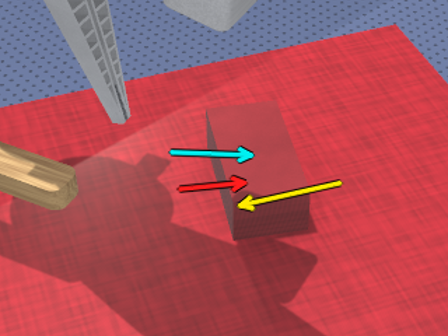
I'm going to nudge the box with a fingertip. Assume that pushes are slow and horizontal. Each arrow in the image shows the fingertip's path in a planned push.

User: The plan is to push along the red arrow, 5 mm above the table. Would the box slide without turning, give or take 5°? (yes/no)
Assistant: yes
